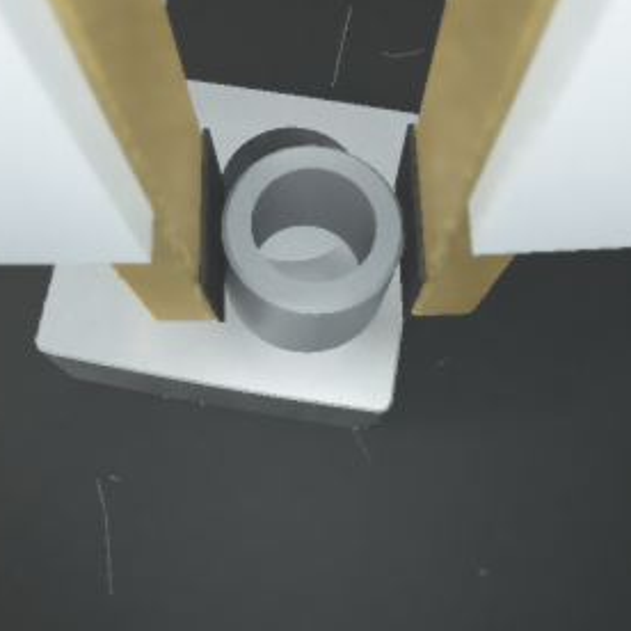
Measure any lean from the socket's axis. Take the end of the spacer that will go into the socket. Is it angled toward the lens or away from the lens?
Toward the lens
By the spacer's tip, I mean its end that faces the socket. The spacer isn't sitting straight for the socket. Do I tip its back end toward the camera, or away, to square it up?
Toward
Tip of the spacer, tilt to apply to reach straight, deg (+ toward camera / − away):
-3.0°
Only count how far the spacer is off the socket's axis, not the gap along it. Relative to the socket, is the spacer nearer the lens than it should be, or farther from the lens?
Nearer
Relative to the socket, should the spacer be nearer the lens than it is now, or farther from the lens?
Farther
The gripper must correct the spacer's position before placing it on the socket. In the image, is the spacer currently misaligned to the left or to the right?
To the right
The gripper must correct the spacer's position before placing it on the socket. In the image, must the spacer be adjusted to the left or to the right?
To the left
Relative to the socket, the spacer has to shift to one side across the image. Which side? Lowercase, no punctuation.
left
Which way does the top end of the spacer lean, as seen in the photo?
Right
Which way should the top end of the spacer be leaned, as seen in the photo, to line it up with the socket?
Left
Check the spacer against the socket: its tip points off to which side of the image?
Left
